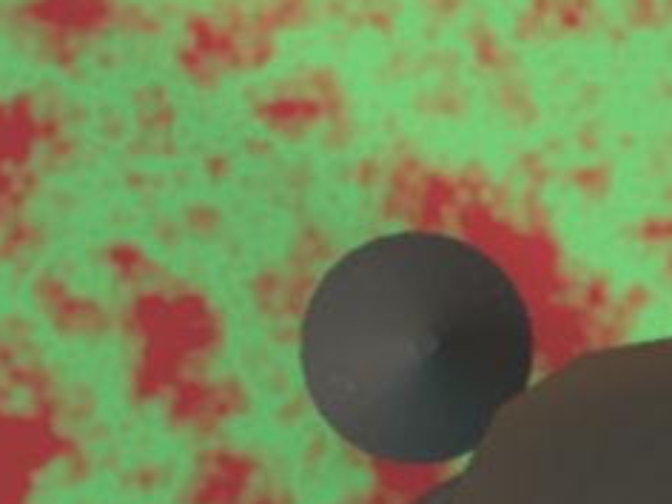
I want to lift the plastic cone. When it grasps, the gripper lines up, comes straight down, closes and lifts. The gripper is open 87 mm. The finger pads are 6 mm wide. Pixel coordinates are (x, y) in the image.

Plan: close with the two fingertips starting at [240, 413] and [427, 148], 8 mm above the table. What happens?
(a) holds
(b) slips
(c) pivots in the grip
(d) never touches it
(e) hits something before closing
d
